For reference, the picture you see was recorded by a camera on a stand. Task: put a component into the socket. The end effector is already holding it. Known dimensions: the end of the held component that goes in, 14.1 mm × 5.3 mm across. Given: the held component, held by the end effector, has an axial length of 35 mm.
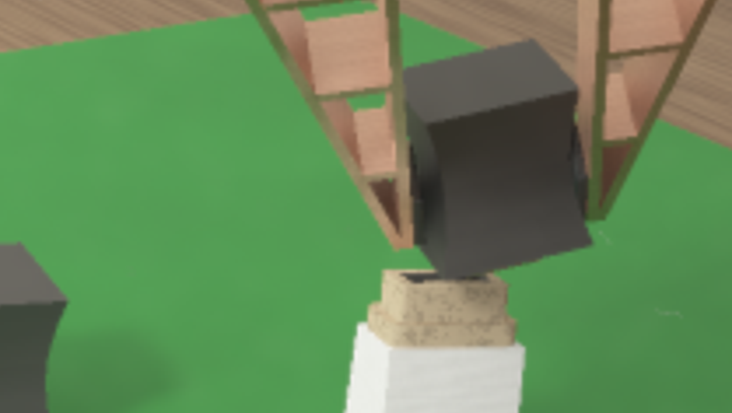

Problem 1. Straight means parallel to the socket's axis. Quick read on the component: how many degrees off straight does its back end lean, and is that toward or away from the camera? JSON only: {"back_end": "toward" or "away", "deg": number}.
{"back_end": "toward", "deg": 15}

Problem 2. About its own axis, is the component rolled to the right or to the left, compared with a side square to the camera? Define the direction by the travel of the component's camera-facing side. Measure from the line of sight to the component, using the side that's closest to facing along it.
right

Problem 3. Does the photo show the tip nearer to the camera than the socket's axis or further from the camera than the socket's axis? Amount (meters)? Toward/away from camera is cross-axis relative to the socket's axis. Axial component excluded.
Hard to tell from this view: probably between 0.0100 m nearer and 0.0010 m further. I'd look again from closer, or from another side.

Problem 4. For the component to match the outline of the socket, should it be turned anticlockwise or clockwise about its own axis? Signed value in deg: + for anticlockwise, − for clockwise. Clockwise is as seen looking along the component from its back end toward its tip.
3

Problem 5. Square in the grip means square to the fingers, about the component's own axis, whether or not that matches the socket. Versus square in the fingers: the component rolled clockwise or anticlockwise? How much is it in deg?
11 deg anticlockwise

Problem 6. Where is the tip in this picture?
[499, 263]

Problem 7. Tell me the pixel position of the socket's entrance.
[446, 277]

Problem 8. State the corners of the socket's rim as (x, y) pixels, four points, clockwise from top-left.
[402, 273], [478, 273], [490, 281], [413, 281]

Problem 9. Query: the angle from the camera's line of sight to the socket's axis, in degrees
76

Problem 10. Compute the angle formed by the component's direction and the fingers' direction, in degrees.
31

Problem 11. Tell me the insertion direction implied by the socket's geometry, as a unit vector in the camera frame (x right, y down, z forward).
[-0.07, 0.97, 0.23]

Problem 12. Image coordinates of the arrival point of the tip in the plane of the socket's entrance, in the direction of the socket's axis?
[497, 285]

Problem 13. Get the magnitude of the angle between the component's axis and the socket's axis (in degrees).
18
